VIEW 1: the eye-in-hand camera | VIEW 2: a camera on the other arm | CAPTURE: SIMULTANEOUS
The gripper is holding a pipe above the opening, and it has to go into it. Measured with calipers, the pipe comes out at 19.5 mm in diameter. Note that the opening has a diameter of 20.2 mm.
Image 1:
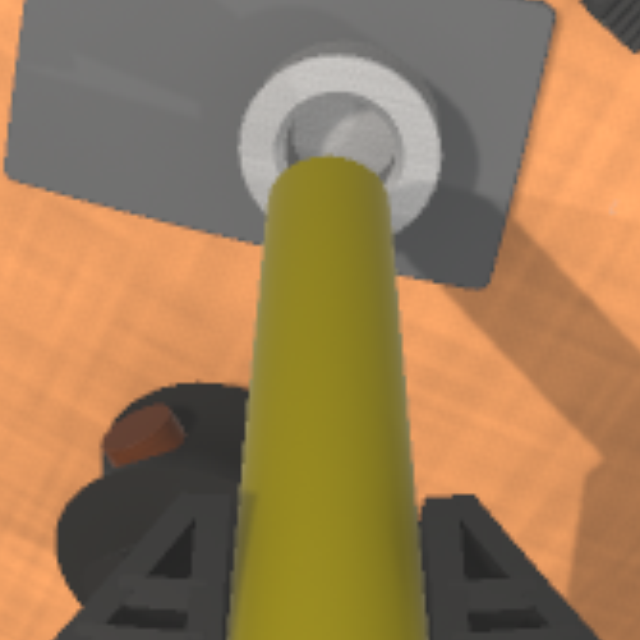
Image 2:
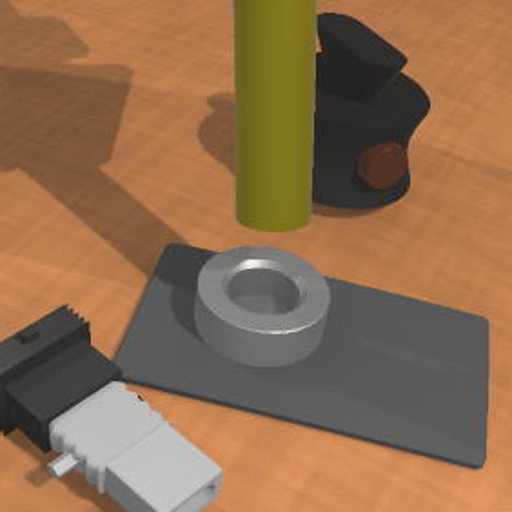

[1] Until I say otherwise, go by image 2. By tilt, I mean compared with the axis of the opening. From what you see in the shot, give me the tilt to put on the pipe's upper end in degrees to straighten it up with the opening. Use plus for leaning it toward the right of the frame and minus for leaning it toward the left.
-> 7°
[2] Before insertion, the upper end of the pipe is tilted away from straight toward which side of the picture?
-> Left
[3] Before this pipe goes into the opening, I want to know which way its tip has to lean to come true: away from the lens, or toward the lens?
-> Away from the lens
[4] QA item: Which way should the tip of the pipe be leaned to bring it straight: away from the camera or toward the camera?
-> The tip should be leaned 13° away from the camera.
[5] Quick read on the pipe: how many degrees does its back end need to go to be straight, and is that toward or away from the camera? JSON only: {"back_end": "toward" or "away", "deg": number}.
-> {"back_end": "toward", "deg": 13}
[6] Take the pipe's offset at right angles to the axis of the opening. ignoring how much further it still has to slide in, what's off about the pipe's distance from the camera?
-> it's too far
